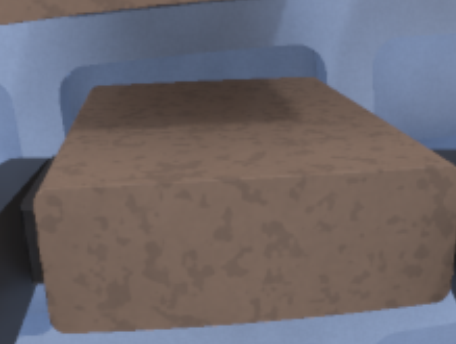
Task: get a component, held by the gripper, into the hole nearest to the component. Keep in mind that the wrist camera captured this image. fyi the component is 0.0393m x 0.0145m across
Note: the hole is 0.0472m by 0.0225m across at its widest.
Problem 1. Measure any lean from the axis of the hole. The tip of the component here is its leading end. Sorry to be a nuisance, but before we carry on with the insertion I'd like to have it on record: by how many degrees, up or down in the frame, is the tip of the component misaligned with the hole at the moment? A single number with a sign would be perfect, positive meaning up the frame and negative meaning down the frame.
-3°
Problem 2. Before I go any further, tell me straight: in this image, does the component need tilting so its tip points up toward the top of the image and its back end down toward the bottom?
Yes
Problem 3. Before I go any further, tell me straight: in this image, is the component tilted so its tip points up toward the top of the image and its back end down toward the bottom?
No
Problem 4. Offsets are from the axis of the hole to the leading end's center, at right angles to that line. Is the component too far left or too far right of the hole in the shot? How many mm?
Right, 1.9 mm
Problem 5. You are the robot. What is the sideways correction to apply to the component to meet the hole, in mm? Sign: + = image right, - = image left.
-1.9 mm
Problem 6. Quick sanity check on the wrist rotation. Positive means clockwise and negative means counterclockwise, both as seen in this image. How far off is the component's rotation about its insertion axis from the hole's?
4°
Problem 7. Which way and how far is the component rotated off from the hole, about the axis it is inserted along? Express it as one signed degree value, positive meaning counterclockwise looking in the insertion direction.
-4°
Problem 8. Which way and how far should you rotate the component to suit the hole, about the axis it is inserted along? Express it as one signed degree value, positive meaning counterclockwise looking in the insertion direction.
+4°
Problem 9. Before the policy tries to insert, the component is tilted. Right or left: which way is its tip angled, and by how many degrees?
Left, 3 degrees
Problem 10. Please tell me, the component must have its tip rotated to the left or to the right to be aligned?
To the right.
